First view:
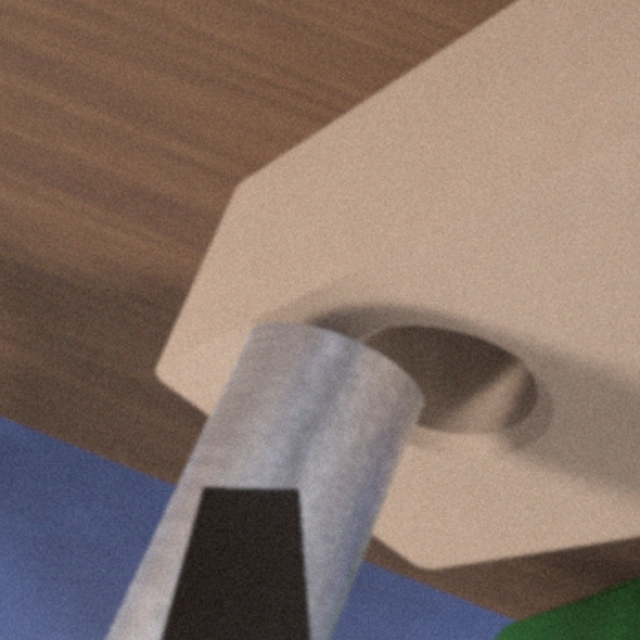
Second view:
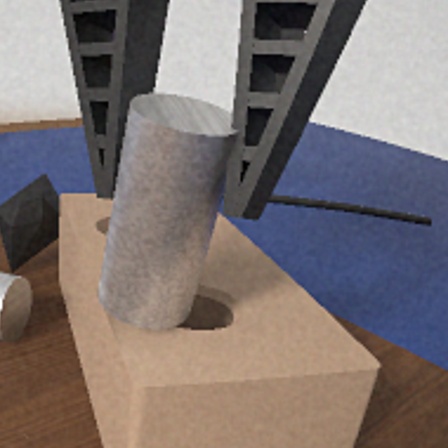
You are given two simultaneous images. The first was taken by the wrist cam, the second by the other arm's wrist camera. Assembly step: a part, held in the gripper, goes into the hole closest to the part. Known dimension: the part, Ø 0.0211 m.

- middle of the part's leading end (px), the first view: (333,372)
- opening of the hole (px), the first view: (440,396)
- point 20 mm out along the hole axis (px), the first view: (400,545)
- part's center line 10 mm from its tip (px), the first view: (300,450)
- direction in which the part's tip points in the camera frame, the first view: [0.40, -0.87, 0.30]
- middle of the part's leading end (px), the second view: (144,298)
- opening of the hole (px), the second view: (190,304)
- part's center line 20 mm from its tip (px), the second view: (162,221)
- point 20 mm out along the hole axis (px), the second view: (200,224)
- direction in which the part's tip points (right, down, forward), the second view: [-0.15, 0.75, 0.64]
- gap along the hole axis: 4 mm
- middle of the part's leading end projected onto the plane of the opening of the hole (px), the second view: (143,314)
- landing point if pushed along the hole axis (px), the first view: (342,345)

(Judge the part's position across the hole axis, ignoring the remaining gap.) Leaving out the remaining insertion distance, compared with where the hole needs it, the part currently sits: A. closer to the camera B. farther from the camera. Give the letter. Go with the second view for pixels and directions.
A

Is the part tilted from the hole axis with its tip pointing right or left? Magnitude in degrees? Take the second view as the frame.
7.0° left

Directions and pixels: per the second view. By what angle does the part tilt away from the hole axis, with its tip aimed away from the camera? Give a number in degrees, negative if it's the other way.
11.3

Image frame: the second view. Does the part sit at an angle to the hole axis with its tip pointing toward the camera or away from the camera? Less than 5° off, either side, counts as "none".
away
